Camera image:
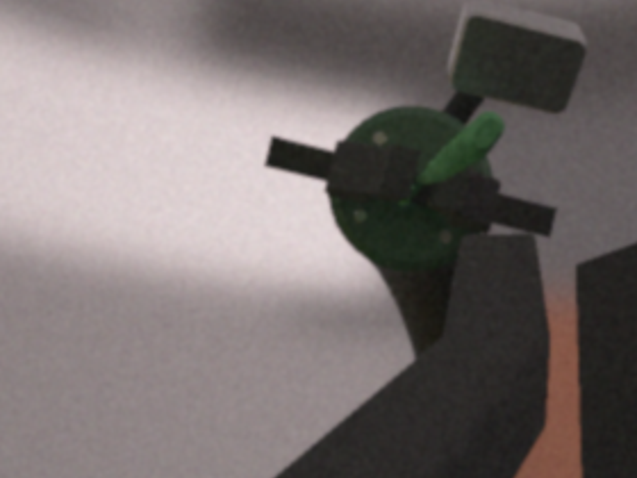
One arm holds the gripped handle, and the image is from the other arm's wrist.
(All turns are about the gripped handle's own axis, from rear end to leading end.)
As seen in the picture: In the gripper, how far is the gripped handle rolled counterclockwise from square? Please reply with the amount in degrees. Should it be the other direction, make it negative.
-23
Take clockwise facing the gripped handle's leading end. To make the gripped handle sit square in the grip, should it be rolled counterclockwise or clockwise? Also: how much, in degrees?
23 degrees counterclockwise
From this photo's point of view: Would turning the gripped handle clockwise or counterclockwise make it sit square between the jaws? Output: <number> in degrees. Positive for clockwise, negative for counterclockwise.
-23
